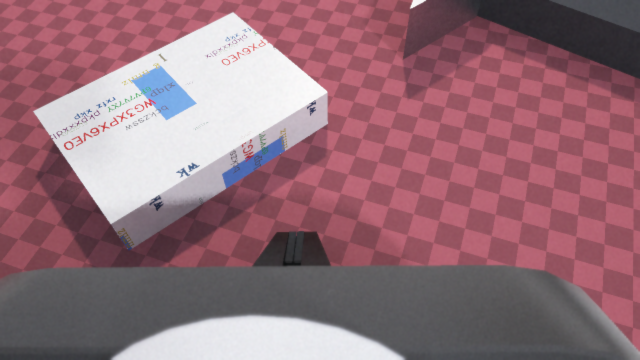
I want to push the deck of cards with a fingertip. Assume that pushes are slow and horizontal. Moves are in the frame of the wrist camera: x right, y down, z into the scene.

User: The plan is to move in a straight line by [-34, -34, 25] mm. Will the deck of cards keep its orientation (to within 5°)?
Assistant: Yes.

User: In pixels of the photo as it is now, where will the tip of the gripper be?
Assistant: [208, 140]

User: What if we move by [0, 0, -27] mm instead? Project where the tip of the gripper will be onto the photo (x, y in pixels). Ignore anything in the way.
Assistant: [292, 250]
